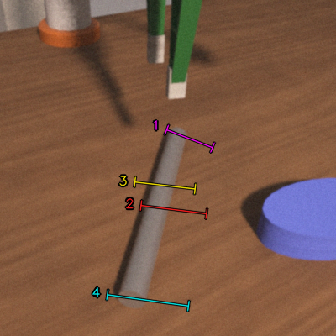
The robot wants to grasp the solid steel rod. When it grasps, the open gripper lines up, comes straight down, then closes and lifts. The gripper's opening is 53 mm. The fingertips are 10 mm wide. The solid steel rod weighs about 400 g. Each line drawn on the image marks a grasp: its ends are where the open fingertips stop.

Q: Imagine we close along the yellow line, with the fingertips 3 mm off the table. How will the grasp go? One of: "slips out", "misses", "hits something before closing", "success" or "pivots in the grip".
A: success
